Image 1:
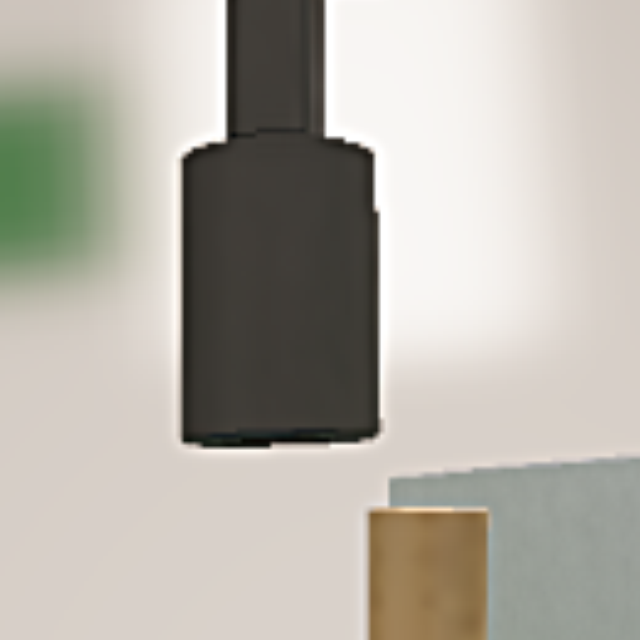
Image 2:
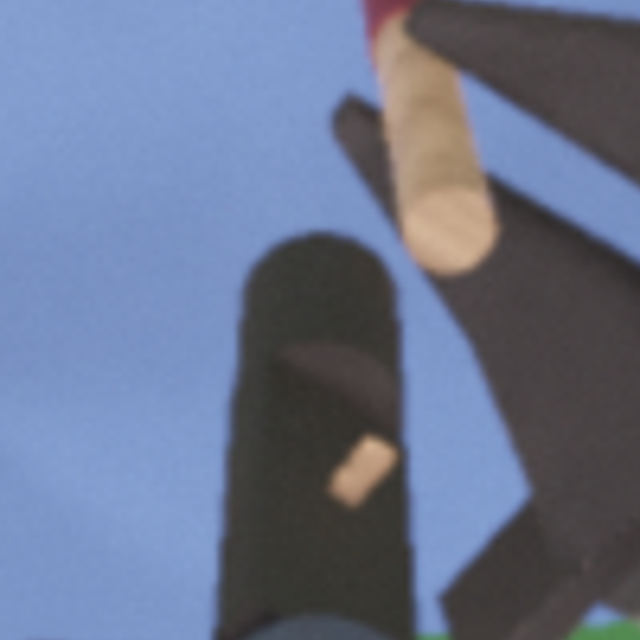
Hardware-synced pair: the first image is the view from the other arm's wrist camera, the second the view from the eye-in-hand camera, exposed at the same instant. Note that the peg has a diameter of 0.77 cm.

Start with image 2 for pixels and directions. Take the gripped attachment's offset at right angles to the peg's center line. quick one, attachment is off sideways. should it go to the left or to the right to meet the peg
to the right

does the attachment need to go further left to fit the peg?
no

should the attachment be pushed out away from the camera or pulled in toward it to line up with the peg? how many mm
pulled in toward the camera, 2.5 mm

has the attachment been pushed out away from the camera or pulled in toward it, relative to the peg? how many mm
pushed out away from the camera, 2.5 mm

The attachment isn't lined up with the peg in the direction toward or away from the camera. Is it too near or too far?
Too far

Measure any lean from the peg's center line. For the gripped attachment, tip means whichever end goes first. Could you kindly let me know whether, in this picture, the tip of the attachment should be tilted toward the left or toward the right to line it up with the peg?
The tip should be tilted toward the left.
